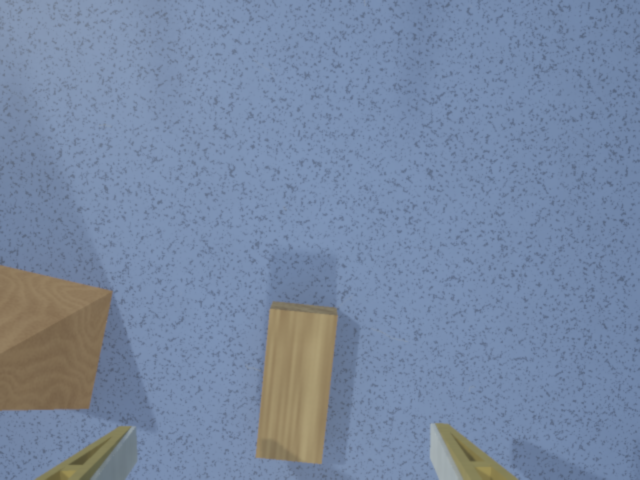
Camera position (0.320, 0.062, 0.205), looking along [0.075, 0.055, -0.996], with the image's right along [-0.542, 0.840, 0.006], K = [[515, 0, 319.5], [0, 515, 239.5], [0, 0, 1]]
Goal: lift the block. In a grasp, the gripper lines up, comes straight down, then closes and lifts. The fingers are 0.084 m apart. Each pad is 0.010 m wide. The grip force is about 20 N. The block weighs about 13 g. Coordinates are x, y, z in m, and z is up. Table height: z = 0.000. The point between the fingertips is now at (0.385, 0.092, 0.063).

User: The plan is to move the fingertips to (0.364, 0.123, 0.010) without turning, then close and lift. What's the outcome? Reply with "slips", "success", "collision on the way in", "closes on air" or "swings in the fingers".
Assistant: collision on the way in
